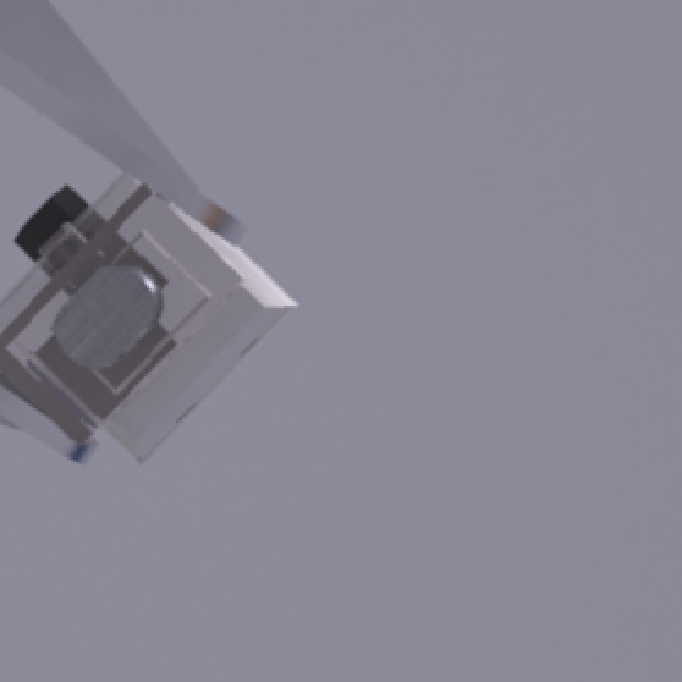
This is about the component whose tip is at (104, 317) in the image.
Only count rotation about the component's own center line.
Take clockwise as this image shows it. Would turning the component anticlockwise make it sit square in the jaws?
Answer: Yes
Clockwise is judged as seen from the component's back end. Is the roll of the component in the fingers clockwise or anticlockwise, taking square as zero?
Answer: Anticlockwise
